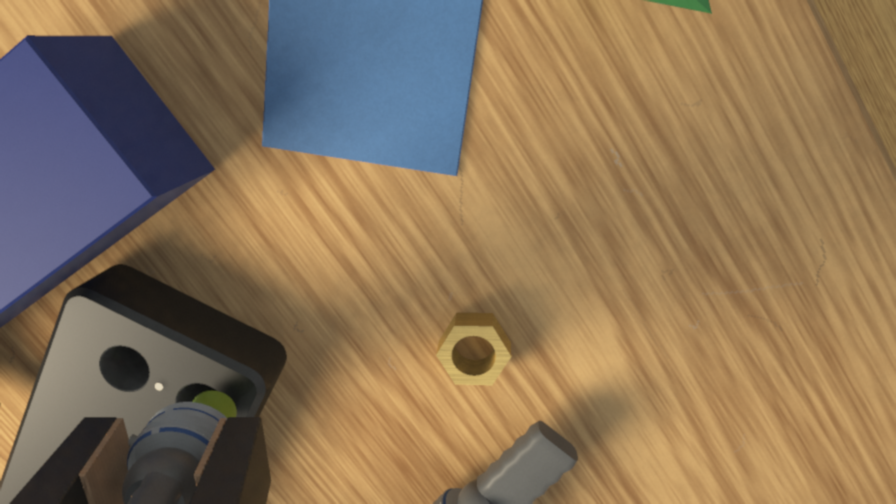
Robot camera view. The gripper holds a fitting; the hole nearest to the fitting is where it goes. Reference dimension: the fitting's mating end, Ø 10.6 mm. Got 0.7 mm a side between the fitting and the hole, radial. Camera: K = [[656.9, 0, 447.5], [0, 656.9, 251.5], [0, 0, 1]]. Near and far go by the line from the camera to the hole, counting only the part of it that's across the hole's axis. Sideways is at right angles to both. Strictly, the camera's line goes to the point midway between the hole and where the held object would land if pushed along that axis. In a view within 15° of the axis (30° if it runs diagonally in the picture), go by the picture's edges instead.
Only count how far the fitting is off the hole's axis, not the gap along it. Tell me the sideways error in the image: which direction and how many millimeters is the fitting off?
Right, 3.2 mm
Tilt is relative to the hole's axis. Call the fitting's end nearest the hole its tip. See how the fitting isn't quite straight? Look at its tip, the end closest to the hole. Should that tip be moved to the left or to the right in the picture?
Right
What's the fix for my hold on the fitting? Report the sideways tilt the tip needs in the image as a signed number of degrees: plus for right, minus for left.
3°
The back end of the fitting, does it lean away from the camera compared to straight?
No
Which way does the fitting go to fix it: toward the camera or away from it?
Away from the camera, 3.7 mm.
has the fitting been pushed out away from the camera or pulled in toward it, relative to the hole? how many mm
pulled in toward the camera, 3.7 mm
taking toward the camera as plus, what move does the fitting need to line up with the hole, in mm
-3.7 mm
